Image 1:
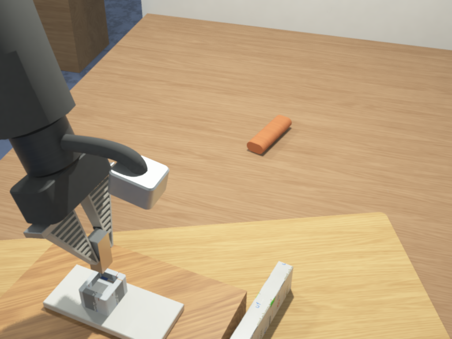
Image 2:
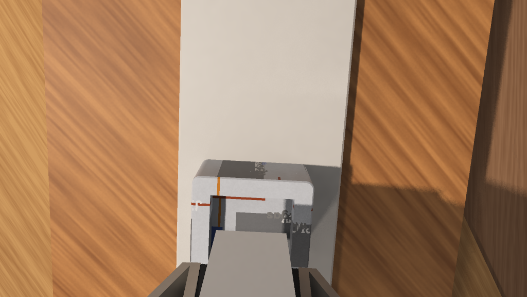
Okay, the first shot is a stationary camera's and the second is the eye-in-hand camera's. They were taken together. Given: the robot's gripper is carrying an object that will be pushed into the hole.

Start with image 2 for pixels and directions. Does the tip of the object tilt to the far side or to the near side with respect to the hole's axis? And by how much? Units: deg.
far side, 0.1°
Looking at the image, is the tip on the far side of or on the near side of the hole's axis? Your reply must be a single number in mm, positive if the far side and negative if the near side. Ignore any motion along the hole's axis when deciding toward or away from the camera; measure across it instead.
-3
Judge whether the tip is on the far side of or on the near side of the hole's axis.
near side
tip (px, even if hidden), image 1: (101, 266)
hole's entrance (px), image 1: (102, 282)
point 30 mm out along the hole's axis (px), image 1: (98, 260)
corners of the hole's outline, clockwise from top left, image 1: (100, 270), (118, 277), (104, 295), (85, 287)
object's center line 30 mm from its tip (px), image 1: (98, 242)
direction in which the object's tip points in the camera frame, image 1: [-0.01, 0.80, 0.61]
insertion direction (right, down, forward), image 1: [-0.01, 0.80, 0.60]
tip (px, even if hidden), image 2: (250, 256)
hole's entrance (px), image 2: (250, 231)
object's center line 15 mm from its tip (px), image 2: (248, 286)
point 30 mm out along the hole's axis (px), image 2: (248, 280)
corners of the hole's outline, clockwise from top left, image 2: (210, 195), (294, 199), (290, 266), (208, 262)
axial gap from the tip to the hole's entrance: 24 mm
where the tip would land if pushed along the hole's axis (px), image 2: (251, 221)
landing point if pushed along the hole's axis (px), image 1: (104, 283)
